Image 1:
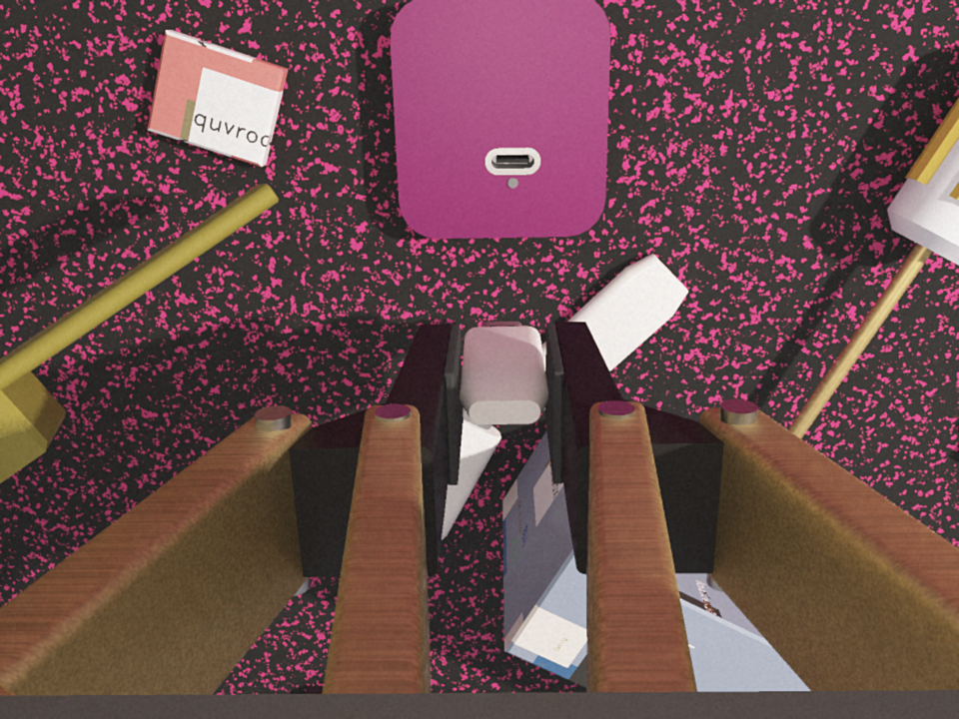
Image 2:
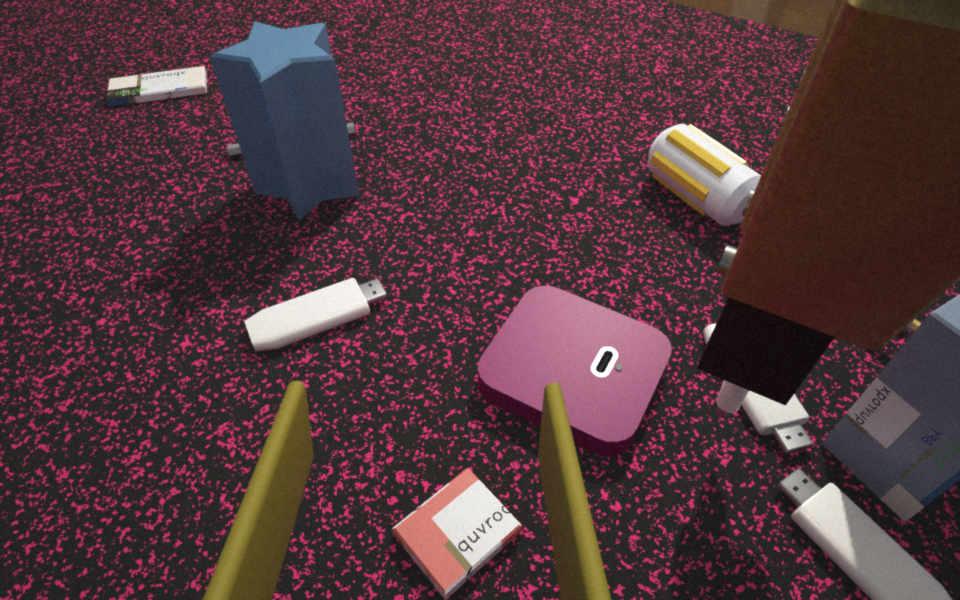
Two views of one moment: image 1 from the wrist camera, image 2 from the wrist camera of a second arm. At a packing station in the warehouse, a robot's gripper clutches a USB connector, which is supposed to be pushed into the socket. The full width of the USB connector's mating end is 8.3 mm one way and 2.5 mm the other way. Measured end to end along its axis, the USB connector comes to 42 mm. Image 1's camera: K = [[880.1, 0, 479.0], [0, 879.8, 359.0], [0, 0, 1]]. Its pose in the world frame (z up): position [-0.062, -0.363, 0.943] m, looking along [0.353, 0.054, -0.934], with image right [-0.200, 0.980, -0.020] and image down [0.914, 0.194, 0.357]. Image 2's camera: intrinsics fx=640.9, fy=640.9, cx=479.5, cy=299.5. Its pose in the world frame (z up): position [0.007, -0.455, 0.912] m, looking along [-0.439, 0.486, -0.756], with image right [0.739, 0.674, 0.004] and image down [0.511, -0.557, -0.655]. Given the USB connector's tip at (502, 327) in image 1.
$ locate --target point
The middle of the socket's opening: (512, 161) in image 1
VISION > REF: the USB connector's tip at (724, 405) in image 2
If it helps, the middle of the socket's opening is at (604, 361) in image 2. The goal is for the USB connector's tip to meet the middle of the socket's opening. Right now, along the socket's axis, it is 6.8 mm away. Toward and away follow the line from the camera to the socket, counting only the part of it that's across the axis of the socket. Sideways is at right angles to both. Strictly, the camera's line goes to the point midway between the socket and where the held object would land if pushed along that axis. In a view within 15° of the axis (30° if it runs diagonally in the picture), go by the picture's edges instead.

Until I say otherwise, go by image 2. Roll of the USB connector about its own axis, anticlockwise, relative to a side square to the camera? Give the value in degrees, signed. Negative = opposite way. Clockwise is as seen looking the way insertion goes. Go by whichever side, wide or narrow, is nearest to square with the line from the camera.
6
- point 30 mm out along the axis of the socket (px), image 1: (515, 187)

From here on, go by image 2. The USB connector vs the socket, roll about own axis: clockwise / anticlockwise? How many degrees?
0°
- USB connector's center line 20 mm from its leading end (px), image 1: (503, 362)
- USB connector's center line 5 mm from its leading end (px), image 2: (730, 394)
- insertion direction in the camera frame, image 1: [0.02, -0.36, 0.93]

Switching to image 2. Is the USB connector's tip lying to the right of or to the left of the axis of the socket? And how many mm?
32.3 mm right
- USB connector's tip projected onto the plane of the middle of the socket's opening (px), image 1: (501, 316)
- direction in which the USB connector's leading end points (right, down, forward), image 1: [0.01, -0.36, 0.93]
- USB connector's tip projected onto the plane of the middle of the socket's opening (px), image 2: (716, 419)

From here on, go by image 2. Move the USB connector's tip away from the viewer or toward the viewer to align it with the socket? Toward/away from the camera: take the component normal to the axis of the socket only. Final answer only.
away

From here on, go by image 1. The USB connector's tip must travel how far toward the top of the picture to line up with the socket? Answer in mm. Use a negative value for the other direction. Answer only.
32.5
